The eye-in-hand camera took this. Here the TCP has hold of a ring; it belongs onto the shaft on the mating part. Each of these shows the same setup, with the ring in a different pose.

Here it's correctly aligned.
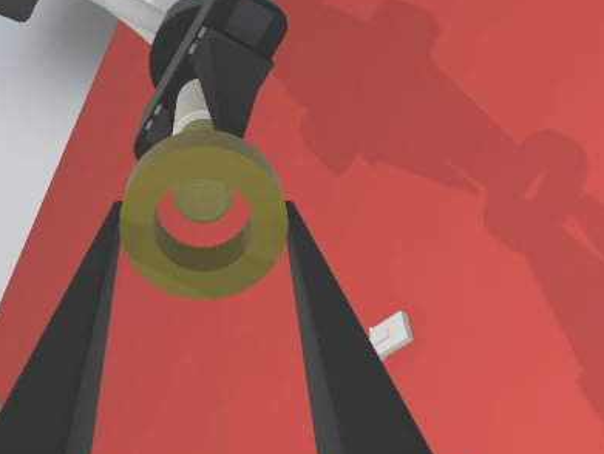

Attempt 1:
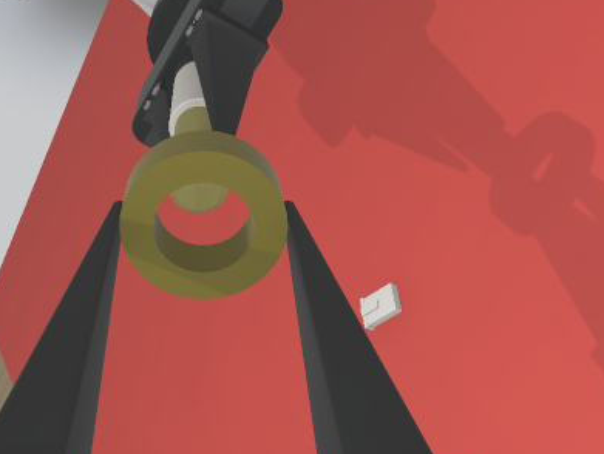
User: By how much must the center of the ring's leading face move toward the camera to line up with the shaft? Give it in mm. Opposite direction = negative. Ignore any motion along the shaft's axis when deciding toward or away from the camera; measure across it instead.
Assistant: -2.6

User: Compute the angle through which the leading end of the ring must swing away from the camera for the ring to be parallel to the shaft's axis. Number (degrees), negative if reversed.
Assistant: 0.0

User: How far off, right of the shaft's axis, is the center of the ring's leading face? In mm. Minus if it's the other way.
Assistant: 1.4
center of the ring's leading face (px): [203, 203]
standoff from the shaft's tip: 14.8 mm

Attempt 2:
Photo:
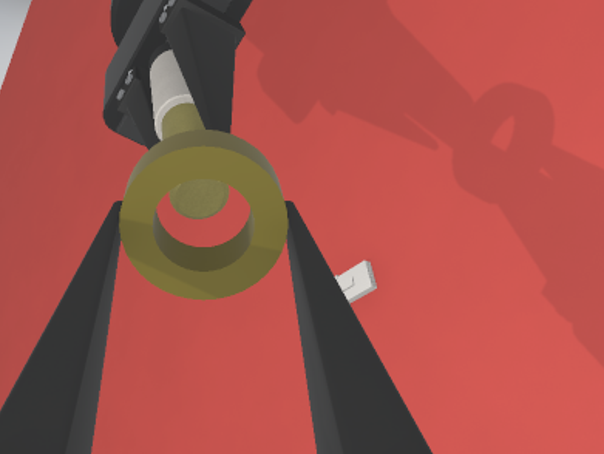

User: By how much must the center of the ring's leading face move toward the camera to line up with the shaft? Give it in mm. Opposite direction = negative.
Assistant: -3.0

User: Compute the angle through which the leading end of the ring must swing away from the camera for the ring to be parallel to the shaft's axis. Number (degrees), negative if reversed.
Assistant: -8.2

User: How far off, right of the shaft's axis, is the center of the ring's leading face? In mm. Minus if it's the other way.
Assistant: 0.5
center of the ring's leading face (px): [203, 204]
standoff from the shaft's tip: 9.9 mm

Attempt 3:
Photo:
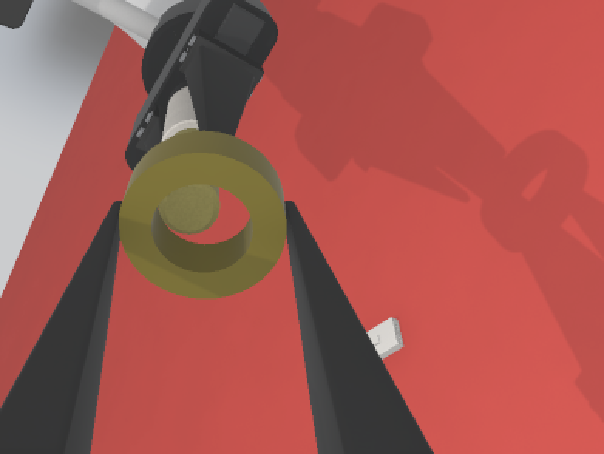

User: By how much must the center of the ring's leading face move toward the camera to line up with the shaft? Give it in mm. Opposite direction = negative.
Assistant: -3.8

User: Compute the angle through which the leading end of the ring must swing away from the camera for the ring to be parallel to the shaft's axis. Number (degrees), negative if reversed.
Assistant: 5.1

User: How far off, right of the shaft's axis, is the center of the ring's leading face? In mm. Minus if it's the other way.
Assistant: 4.4
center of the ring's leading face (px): [204, 203]
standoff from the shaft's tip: 4.7 mm

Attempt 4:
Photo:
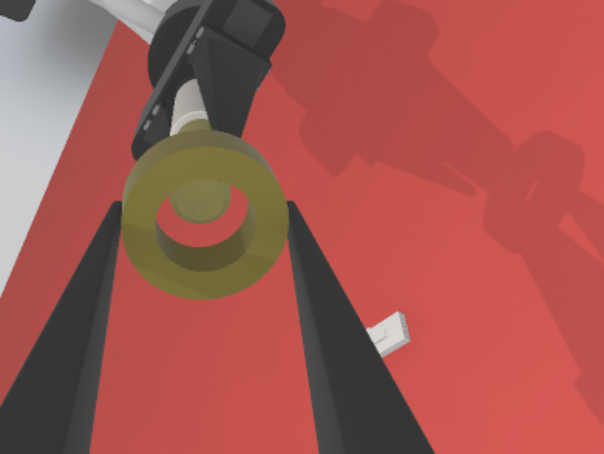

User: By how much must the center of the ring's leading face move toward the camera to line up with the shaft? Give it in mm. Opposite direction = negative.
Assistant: -0.1

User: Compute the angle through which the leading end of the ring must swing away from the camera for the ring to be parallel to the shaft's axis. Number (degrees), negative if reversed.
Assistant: 0.4

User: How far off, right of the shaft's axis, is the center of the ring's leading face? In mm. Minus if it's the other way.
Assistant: 0.2
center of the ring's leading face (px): [200, 204]
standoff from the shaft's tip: 4.9 mm

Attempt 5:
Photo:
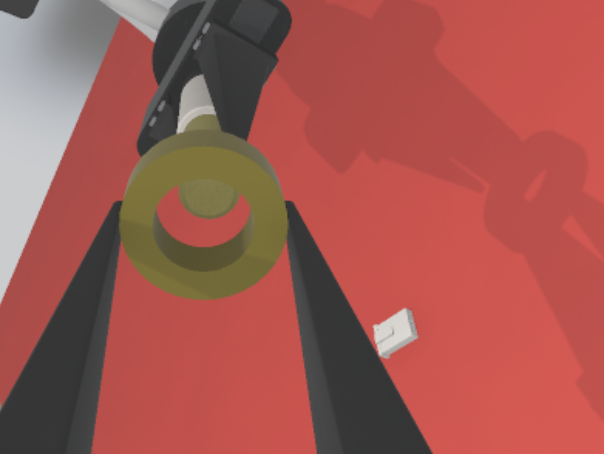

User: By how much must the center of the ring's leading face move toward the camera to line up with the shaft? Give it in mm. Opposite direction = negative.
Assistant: 1.8

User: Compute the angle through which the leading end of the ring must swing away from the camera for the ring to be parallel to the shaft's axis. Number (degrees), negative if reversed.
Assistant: 0.0

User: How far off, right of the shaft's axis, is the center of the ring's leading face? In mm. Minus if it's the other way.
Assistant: -1.7
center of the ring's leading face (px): [203, 204]
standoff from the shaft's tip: 4.2 mm
